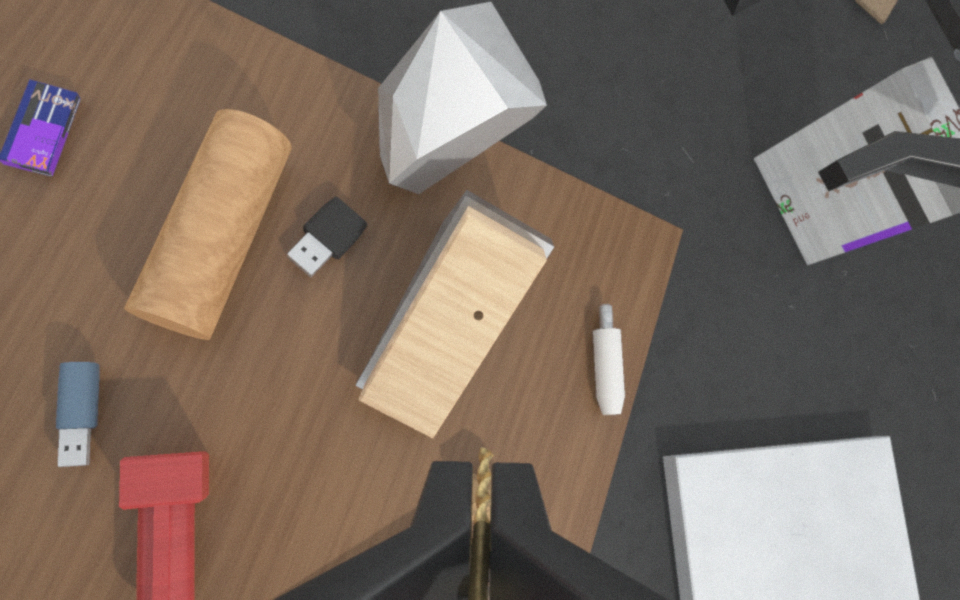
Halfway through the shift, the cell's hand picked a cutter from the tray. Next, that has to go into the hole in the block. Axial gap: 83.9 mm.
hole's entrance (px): [478, 315]
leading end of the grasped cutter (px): [486, 451]
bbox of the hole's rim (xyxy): [473, 310, 483, 320]
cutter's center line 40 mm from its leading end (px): [479, 569]
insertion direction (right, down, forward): [0.02, -0.32, 0.95]
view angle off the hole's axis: 20 degrees
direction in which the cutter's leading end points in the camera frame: [0.04, -0.30, 0.95]
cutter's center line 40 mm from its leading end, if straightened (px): [484, 573]
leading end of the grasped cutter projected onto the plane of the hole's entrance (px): [487, 321]

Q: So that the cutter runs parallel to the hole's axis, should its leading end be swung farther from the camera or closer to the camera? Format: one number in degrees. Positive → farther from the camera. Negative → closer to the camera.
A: -1

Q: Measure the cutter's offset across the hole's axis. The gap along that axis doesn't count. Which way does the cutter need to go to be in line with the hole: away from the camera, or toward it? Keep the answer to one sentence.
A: It needs to go toward the camera.

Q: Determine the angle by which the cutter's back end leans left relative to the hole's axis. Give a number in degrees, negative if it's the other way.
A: 1

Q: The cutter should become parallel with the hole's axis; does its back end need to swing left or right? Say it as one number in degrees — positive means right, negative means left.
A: 1
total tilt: 2 degrees
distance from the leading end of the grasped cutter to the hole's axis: 4.0 mm
